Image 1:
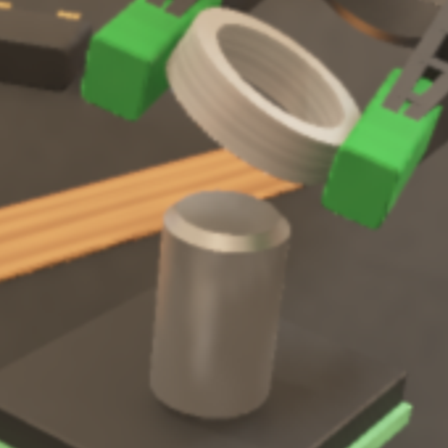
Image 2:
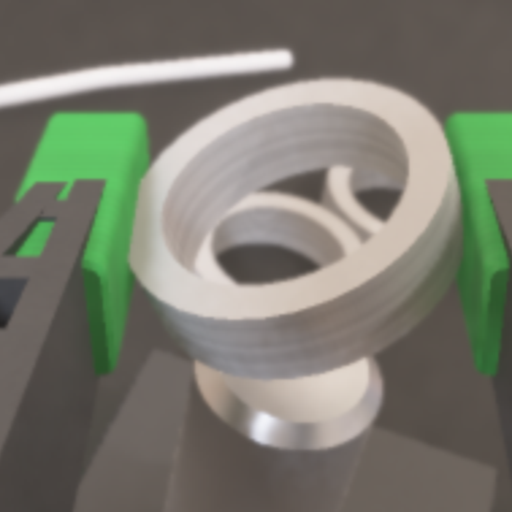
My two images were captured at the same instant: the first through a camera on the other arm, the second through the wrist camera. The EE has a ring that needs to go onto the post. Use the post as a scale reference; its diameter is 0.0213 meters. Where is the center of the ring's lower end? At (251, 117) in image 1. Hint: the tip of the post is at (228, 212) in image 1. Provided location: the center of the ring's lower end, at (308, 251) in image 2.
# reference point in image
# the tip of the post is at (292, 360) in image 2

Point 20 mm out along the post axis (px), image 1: (240, 99)
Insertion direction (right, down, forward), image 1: [-0.14, 0.88, 0.45]
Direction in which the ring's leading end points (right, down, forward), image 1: [-0.58, 0.69, 0.43]
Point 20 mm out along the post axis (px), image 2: (331, 225)
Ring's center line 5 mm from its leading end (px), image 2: (294, 216)
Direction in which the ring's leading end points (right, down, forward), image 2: [0.28, 0.70, 0.65]
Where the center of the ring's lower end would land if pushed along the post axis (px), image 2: (277, 365)
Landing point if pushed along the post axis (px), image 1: (240, 212)
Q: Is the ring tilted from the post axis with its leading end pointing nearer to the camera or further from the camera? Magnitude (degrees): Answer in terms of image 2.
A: Further, 9 degrees
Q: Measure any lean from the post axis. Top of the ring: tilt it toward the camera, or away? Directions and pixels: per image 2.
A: Away
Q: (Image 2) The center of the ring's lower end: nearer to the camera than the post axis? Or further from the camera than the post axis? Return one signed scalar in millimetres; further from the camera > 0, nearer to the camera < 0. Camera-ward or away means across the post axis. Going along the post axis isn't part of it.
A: -1.4
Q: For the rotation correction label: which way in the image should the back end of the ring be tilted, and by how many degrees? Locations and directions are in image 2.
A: Right, 26°
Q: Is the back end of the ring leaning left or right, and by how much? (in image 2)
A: Left, 26°
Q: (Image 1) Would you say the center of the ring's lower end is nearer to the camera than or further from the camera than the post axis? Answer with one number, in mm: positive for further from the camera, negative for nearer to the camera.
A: 0.4
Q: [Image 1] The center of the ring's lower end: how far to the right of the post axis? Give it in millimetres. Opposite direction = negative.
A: 2.0
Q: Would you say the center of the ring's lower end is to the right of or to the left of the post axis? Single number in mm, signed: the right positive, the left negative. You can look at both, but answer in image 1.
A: 2.0
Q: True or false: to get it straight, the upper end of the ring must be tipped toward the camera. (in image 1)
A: False
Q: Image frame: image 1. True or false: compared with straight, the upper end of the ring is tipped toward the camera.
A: True
